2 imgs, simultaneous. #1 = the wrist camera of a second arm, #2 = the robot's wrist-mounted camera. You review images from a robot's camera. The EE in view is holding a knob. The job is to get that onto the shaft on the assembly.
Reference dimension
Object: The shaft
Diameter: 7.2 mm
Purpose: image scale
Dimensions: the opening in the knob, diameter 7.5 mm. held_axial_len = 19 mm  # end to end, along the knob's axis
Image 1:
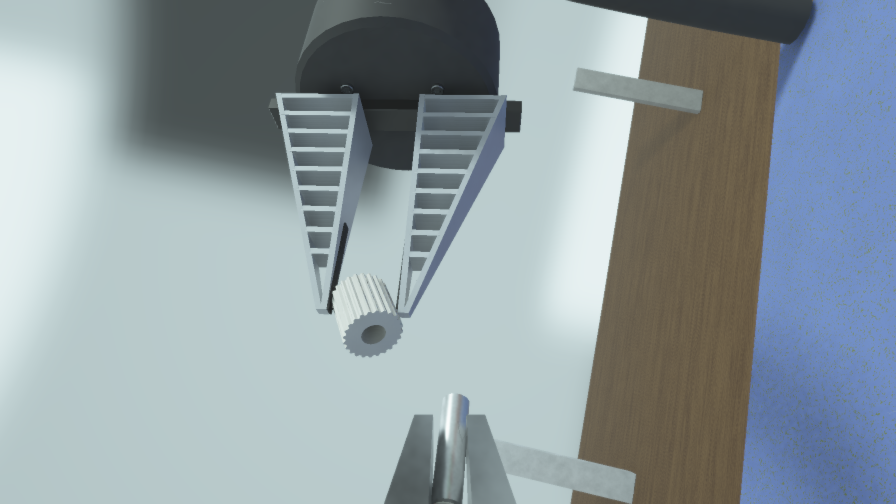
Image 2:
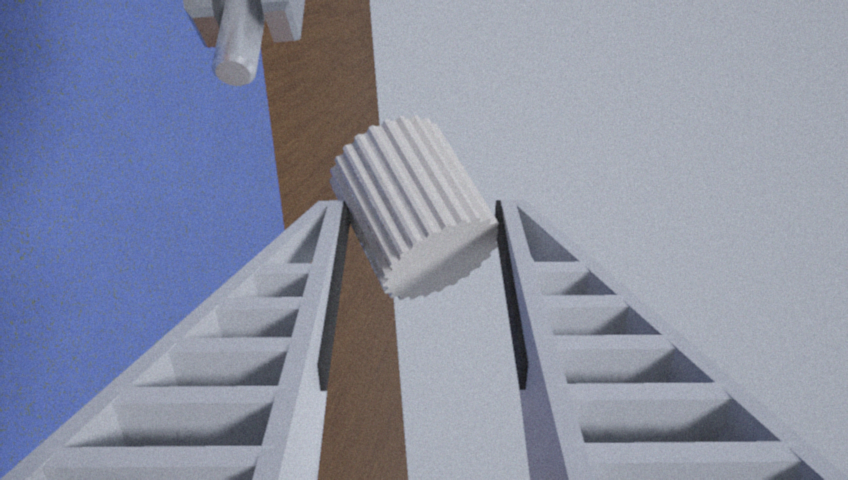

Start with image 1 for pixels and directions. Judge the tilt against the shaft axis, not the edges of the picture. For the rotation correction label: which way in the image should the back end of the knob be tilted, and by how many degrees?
Right, 25°
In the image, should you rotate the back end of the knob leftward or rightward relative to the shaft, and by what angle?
Rightward, 25°
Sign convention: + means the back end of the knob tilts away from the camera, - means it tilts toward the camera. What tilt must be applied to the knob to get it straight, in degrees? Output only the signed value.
-7
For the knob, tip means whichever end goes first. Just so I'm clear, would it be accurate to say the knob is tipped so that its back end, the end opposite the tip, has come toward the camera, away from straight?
No
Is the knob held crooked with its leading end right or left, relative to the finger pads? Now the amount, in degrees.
right, 25°
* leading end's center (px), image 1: x=373, y=334
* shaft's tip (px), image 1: x=456, y=399
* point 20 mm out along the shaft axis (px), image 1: x=461, y=343
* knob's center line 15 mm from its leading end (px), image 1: x=362, y=303
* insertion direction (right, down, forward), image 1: [-0.09, 0.62, -0.78]
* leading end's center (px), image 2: x=386, y=160
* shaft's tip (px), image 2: x=233, y=73
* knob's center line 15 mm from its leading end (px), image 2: x=430, y=237
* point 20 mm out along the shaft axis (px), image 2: x=214, y=168
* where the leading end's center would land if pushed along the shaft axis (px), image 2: x=389, y=64
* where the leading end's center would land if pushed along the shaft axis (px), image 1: x=358, y=389
